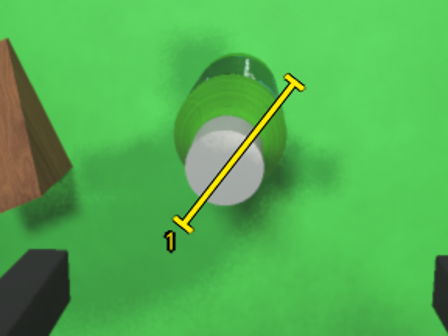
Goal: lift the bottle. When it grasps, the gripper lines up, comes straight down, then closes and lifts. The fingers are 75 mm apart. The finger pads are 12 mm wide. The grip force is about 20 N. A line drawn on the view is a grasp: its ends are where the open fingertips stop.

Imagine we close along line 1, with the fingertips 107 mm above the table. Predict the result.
It's held firmly, and lifts cleanly.
